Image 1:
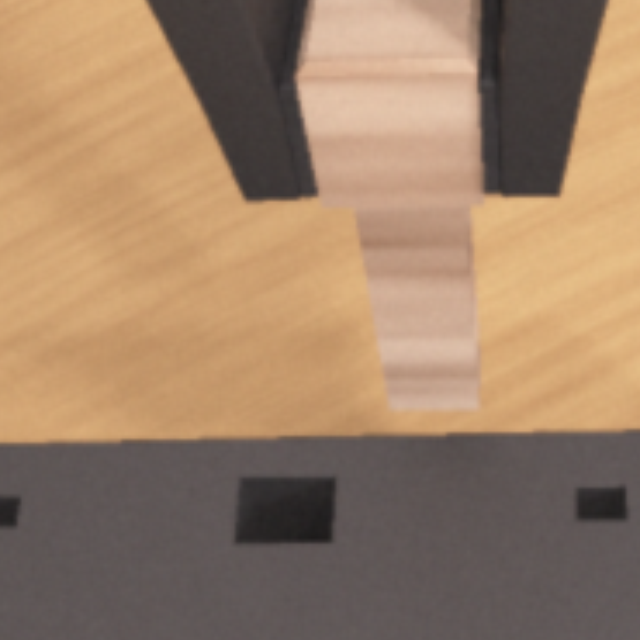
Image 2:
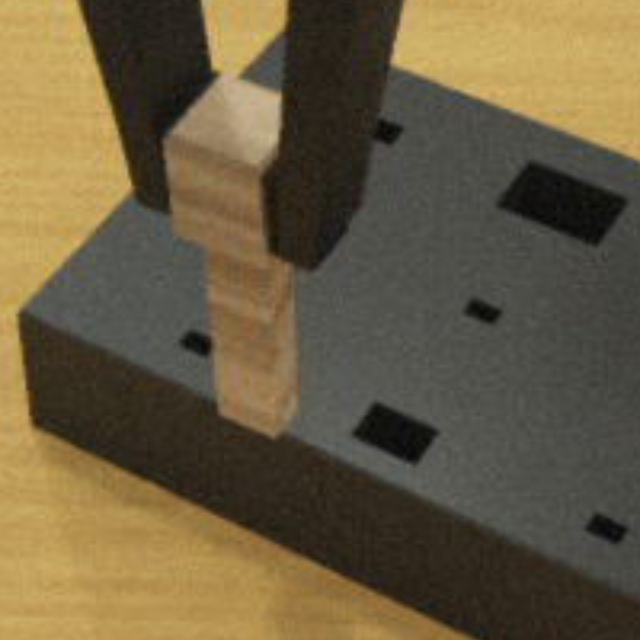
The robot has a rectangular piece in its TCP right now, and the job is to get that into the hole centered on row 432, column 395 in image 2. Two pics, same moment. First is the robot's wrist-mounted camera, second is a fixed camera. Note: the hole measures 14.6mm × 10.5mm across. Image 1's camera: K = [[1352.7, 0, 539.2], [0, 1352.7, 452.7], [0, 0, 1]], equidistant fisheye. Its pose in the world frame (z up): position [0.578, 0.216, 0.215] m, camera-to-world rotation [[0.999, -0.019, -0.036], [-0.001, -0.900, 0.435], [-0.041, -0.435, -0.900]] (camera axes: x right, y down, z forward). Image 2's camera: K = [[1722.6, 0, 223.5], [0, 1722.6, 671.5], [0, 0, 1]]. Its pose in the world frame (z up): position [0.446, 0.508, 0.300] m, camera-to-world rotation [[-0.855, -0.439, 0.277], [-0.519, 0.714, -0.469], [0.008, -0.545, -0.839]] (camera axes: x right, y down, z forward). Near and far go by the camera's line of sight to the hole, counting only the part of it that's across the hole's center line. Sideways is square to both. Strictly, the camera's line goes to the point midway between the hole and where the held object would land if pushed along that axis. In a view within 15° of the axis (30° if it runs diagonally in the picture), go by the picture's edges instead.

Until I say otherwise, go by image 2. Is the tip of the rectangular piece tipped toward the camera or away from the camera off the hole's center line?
away

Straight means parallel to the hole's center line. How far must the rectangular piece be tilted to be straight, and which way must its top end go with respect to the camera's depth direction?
2 degrees, top end away from the camera

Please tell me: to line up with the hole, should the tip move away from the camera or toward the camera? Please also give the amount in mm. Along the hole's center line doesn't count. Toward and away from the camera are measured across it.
away, 4.3 mm

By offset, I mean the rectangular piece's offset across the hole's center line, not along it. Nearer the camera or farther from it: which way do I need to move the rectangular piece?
Farther from it.

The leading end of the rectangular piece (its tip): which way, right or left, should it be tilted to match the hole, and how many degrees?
Left, 4°

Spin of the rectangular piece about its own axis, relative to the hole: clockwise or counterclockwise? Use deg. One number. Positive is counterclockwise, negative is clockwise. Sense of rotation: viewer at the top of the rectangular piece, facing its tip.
0

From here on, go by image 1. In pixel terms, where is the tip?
x=435, y=384

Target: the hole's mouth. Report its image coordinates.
x=284, y=508

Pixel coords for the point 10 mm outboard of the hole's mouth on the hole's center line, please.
x=269, y=480

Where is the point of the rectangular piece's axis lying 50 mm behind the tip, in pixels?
x=408, y=152

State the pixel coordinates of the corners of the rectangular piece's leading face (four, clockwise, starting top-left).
x=393, y=359, x=480, y=359, x=479, y=410, x=389, y=410

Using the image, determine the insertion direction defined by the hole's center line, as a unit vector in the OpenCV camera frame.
[0.04, 0.43, 0.90]

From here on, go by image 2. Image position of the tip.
x=258, y=411

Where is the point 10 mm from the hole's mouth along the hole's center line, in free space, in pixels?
x=399, y=398

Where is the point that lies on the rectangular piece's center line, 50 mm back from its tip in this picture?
x=246, y=222

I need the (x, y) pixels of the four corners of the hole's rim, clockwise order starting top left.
x=375, y=401, x=439, y=430, x=415, y=464, x=350, y=435

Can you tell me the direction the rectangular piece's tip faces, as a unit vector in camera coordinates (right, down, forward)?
[0.06, 0.52, 0.85]

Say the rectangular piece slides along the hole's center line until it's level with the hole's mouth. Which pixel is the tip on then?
x=257, y=438

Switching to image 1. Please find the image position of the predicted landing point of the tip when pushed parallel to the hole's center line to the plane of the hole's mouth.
x=441, y=410
